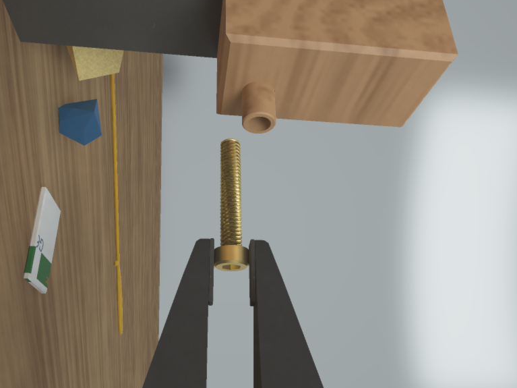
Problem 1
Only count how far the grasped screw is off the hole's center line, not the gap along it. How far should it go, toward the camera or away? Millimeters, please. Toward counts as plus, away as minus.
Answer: -1.4 mm
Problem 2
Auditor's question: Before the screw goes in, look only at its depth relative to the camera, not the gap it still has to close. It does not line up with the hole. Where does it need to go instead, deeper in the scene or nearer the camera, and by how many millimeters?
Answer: Deeper in the scene, 1.4 mm
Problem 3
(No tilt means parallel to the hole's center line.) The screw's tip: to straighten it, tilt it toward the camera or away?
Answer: Away, by 2°.
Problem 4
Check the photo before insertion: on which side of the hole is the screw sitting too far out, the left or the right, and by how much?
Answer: The left, 8.6 mm
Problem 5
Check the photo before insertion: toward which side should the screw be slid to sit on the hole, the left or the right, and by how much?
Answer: The right, 8.6 mm
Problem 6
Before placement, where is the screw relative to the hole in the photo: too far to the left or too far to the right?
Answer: It's too far to the left.
